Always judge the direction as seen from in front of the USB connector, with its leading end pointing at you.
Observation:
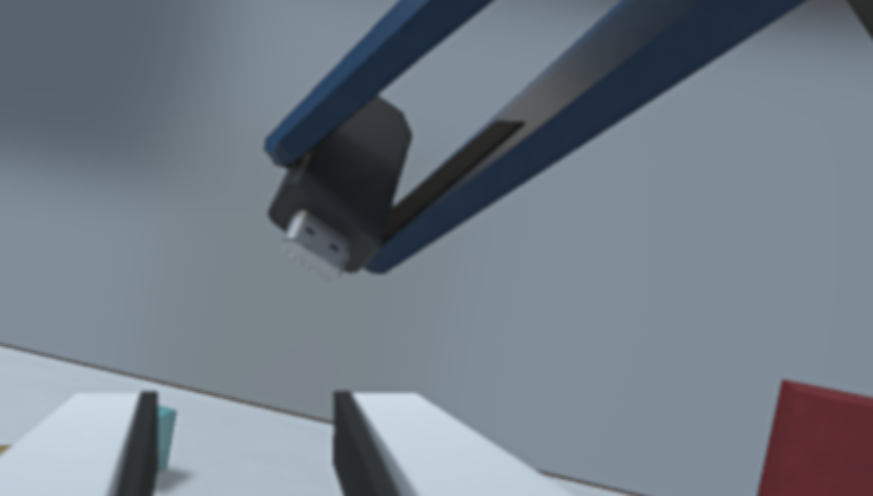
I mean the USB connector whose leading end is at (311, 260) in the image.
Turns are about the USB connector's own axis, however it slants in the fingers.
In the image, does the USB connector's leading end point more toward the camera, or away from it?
Toward
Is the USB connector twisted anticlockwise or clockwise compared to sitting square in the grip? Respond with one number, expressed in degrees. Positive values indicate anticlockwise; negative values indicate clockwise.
+17
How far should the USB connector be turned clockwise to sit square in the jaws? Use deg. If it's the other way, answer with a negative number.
+17
